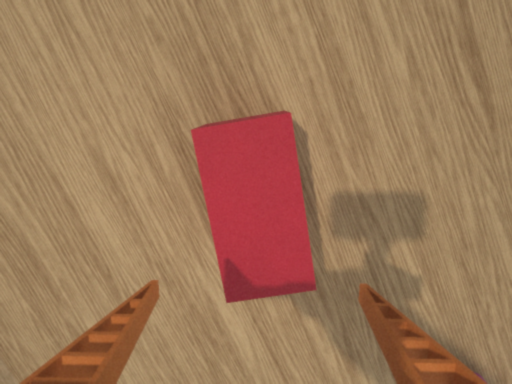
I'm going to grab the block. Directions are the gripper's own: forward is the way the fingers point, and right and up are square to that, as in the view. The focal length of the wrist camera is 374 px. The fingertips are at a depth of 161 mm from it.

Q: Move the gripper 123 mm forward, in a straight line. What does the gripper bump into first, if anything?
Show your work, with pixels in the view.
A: Path of the gripper's tip: [258, 290] to [259, 210]
Height above the table: 156 mm to 33 mm
Nothing is in the way.
Answer: Nothing
